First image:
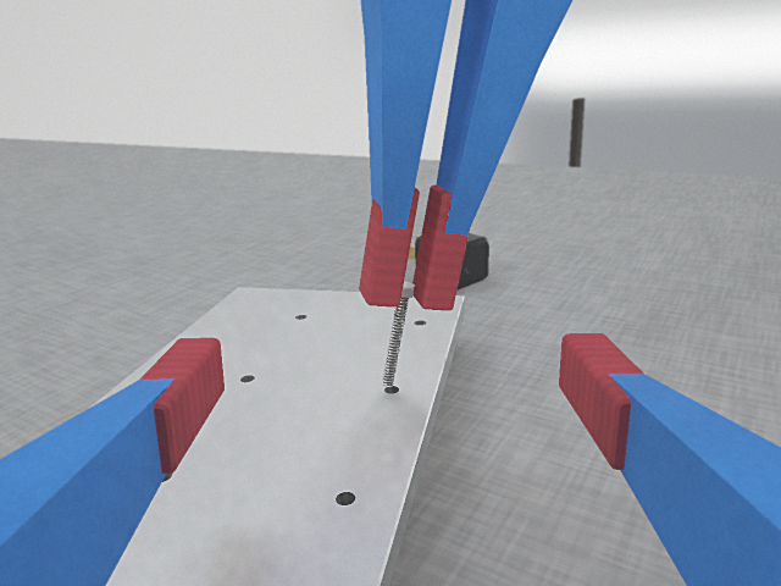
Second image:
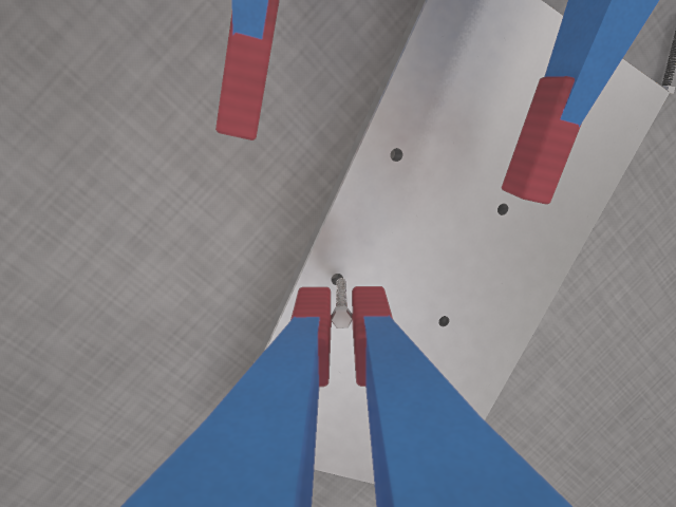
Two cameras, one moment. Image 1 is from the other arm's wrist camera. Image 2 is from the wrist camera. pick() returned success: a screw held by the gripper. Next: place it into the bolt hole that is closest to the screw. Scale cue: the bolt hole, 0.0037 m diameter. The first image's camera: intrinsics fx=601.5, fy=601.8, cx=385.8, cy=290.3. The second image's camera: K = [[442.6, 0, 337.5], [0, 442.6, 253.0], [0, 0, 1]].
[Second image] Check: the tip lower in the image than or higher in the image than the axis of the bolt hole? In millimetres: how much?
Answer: 0.5 mm lower

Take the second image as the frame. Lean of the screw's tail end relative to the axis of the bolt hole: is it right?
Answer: No

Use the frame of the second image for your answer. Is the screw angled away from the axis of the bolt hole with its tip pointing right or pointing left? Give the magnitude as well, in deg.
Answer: 12° right
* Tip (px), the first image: (387, 384)
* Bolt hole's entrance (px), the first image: (391, 389)
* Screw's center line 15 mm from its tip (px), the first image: (397, 328)
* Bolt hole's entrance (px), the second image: (337, 279)
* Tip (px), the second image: (341, 282)
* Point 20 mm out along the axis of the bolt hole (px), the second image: (354, 304)
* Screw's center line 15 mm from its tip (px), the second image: (341, 301)
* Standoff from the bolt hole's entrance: 1.4 mm
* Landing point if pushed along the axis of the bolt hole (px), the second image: (340, 280)
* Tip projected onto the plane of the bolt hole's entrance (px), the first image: (387, 389)

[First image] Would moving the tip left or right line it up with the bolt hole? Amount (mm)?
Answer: 1.0 mm right

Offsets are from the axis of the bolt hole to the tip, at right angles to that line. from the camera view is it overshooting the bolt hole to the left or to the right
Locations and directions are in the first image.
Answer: to the left
